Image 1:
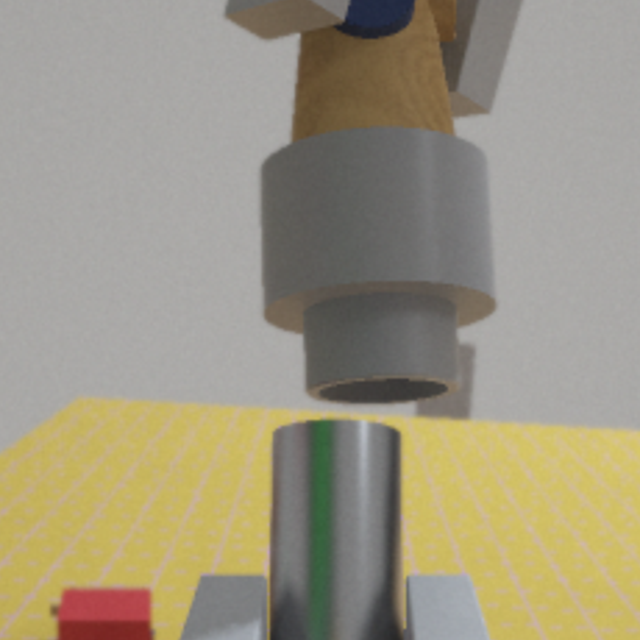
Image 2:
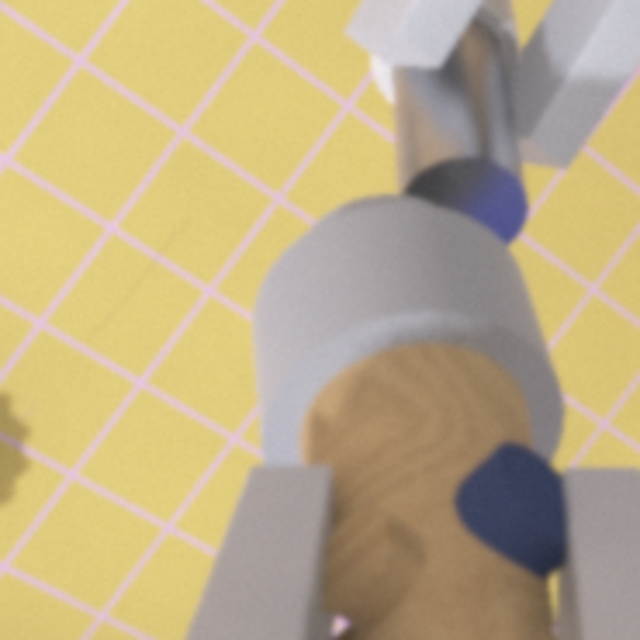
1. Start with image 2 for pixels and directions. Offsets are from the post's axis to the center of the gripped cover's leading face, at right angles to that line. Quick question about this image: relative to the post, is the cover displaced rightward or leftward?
It's displaced leftward.
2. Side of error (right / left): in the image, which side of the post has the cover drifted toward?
Left
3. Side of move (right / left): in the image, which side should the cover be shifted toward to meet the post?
Right
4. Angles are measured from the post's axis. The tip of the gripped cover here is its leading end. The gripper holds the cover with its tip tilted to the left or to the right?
The tip is tilted to the left.
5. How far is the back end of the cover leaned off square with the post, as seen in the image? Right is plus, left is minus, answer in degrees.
6°
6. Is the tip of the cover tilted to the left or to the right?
The tip is tilted to the left.
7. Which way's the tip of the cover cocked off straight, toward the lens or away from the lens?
Away
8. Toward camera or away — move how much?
1.3 mm toward the camera.
